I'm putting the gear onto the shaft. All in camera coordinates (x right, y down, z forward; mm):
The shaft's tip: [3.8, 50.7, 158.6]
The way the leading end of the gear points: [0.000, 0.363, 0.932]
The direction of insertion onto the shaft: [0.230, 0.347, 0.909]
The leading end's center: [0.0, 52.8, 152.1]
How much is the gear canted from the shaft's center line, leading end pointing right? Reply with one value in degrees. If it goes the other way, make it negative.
-13
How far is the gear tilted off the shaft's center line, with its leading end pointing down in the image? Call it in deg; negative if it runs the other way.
0
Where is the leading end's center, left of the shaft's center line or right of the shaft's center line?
left
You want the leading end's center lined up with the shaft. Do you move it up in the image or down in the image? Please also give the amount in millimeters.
4.3 mm up
